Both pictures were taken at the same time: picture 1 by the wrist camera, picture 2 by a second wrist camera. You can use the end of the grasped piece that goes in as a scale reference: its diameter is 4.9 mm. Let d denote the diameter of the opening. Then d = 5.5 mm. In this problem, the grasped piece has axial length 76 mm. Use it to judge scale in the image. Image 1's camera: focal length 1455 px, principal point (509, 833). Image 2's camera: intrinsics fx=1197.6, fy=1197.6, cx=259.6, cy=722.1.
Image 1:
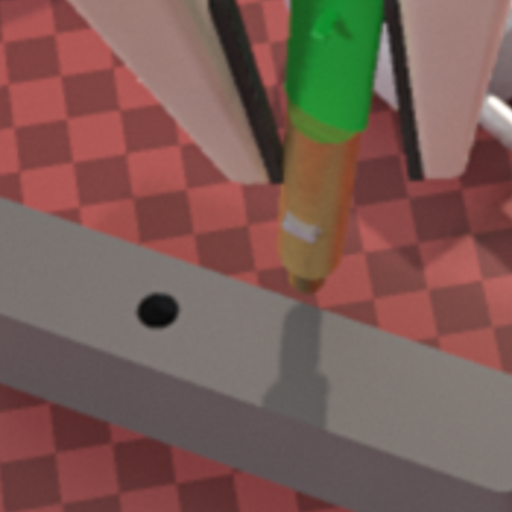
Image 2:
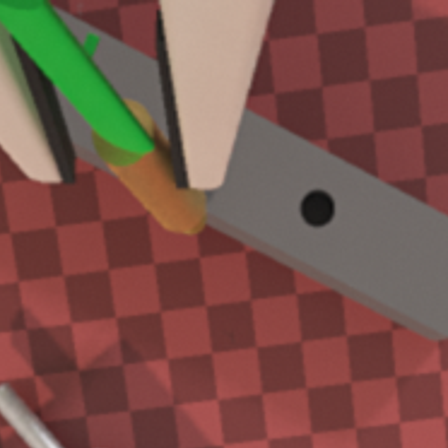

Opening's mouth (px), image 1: (158, 310)
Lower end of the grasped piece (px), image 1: (306, 276)
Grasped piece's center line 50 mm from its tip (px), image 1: (335, 24)
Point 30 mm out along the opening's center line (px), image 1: (94, 145)
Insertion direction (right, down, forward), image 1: [0.00, 0.27, 0.96]
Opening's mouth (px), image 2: (317, 208)
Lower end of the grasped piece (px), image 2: (192, 218)
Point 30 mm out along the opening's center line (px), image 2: (326, 178)
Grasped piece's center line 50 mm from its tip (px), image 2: (88, 90)
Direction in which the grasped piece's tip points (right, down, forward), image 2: [0.19, -0.11, 0.98]
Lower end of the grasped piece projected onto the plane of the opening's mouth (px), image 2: (192, 220)
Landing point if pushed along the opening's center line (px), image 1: (309, 289)
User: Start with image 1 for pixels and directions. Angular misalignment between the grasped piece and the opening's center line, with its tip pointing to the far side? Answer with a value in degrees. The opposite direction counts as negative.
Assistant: +12
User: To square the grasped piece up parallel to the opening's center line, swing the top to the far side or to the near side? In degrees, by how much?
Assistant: Far side, 12 degrees
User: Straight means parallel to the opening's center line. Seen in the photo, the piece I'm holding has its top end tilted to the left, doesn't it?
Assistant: No
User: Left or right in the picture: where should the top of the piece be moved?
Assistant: Left
